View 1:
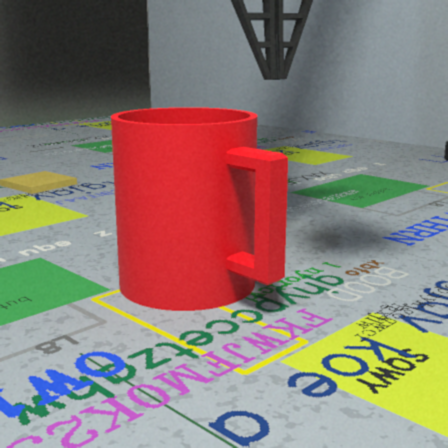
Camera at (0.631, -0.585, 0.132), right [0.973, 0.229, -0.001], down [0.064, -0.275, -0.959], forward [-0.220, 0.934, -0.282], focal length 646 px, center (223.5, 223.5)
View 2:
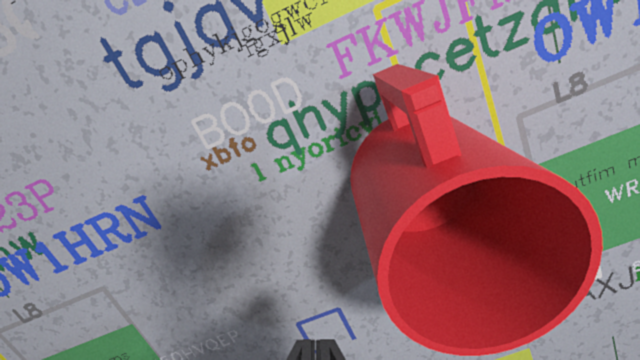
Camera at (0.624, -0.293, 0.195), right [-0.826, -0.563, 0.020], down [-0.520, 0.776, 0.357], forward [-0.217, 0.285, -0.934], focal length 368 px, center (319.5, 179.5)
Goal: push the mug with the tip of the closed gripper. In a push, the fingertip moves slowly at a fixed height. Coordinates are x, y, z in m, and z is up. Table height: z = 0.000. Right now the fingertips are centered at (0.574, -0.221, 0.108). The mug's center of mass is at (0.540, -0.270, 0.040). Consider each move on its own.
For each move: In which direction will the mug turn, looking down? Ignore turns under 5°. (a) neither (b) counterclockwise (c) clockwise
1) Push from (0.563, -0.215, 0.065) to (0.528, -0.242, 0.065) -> b
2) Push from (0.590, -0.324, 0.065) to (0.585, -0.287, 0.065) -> b
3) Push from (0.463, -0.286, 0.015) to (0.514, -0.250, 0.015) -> c
